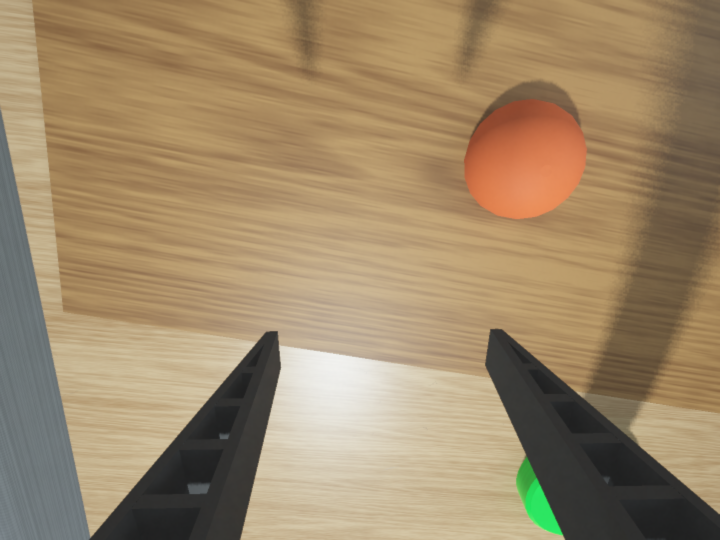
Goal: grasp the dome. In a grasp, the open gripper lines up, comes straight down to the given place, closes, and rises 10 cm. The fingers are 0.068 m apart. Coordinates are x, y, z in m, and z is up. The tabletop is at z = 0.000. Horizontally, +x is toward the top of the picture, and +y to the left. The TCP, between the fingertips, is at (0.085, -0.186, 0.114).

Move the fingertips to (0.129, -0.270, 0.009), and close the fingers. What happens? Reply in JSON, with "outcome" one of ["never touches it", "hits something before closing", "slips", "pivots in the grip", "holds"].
{"outcome": "holds"}

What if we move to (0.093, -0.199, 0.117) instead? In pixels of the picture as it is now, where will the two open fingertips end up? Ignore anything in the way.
(315, 334) and (531, 331)

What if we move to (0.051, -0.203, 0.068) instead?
(336, 353) and (482, 352)

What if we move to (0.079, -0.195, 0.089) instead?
(314, 326) and (488, 325)

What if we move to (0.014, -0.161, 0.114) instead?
(228, 502) and (400, 499)

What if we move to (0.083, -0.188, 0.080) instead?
(296, 306) and (463, 304)

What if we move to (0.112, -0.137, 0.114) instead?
(104, 275) and (333, 273)
